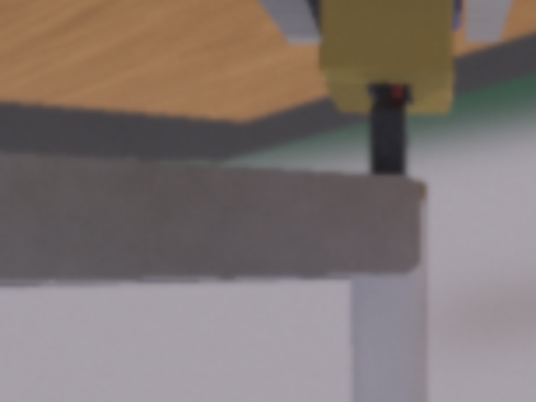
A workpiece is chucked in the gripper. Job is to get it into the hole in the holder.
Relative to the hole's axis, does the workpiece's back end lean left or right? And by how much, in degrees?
Right, 1°

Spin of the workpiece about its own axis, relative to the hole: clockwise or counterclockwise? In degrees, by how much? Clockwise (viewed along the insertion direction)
0°

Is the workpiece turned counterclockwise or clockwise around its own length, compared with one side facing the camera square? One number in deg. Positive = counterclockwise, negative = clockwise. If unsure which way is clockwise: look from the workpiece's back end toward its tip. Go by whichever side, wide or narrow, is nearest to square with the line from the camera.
3

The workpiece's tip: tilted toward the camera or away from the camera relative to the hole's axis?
Toward

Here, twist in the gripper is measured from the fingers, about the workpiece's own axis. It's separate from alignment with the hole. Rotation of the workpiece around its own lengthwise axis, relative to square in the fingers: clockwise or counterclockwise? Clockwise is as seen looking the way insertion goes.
Counterclockwise

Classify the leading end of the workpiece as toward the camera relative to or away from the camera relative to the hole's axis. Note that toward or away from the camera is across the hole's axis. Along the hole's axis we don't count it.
Toward

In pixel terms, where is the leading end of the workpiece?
(389, 101)

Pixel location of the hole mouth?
(390, 95)

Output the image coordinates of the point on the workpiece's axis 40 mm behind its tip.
(391, 384)

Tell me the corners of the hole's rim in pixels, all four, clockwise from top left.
(370, 84), (406, 84), (409, 104), (376, 104)

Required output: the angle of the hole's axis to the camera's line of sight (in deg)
77°

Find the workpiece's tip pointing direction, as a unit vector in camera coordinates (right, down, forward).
[0.01, -0.98, -0.17]

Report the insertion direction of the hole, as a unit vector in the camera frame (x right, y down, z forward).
[0.00, -0.98, 0.17]

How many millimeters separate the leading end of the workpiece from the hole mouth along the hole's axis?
2.1 mm

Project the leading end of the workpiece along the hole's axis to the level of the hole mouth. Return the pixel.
(389, 86)
